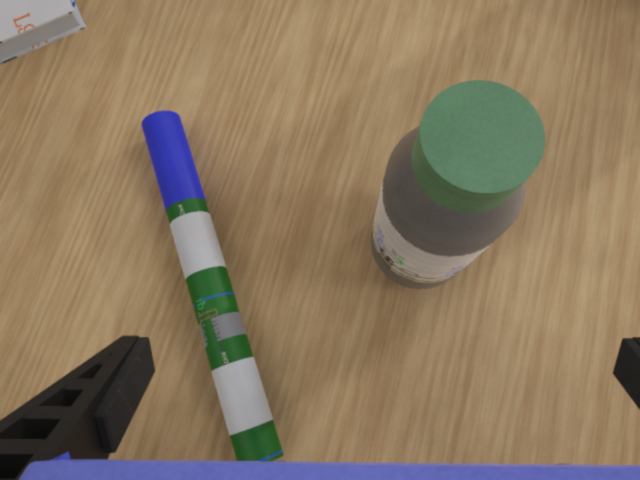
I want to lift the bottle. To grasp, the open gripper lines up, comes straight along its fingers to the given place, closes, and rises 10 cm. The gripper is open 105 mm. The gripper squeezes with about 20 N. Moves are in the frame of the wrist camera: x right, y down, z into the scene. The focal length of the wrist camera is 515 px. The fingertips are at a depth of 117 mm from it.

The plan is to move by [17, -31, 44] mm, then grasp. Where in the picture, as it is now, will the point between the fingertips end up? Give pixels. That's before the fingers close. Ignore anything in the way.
[418, 223]

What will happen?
It's held firmly, and lifts cleanly.

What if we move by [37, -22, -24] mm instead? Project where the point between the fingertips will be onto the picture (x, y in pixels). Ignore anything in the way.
[603, 264]

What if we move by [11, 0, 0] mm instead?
[430, 352]
